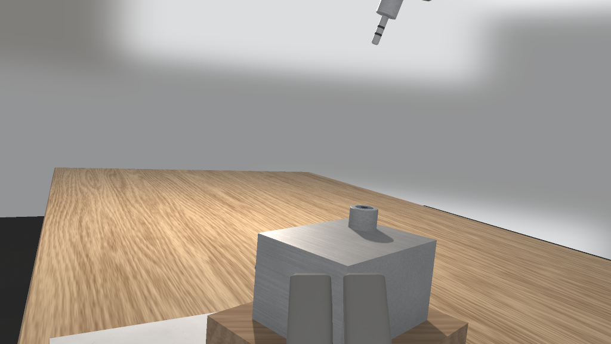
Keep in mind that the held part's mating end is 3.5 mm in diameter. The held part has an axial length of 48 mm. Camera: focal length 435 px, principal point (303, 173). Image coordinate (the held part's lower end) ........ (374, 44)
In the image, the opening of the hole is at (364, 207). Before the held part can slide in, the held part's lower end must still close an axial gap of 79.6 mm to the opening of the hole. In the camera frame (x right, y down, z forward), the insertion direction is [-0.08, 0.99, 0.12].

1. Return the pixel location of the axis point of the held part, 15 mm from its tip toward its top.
(386, 13)

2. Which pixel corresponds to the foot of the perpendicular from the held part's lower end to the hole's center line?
(380, 43)

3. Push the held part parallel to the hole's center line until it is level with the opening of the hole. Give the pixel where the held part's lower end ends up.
(358, 206)

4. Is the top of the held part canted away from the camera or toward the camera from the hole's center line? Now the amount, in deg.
Can't tell exactly from this view: probably between 19° toward and 13° away. I'd look again from closer, or from another side.

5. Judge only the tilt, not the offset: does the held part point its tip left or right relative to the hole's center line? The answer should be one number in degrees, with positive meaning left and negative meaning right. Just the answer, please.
17

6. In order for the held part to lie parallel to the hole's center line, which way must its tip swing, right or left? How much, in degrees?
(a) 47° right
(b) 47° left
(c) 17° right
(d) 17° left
c

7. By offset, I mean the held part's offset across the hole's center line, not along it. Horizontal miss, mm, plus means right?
-2.9 mm

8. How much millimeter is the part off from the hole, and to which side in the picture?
2.9 mm to the left

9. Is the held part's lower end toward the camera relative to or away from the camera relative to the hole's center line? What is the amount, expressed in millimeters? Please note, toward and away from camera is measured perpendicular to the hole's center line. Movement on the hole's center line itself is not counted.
Can't tell exactly from this view: probably between 4.0 mm toward and 8.0 mm away. I'd look again from closer, or from another side.
